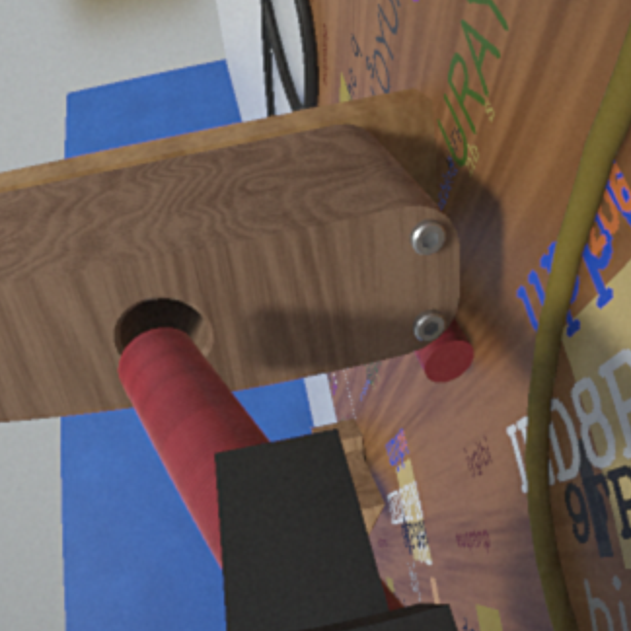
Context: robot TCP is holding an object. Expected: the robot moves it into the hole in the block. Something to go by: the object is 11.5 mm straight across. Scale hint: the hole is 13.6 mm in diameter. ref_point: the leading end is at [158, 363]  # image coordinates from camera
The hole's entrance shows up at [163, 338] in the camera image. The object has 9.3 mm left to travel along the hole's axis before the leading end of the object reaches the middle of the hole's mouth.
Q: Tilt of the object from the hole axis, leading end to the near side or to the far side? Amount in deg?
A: Far side, 6°
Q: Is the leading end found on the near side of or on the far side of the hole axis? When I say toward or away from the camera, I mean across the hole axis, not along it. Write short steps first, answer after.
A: Leading end at [158, 363], hole at [163, 338]
Gap along the axis ≈ 9.3 mm
Pushed straight in, it lands at [159, 325]
Its miss has a component of 12.4 px to the near side
Scale that way ≈ 5.3 px/mm
Offset = 12.4 / 5.3 = 2.3 mm
Answer: Near side
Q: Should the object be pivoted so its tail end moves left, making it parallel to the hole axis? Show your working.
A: Leading end at [158, 363]
10 mm back along its center line: [184, 404]
If it were straight, that would be at [157, 412]
The difference has a component of 26.9 px right
At about 8.01 px/mm, that's 26.9 / 8.01 = 3.4 mm
Its tail end leans asin(3.4 / 10) = 20° that way, so its leading end points left
Answer: Yes
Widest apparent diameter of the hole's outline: 89 px
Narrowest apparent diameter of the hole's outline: 70 px
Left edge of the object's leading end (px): [118, 370]
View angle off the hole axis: 36°
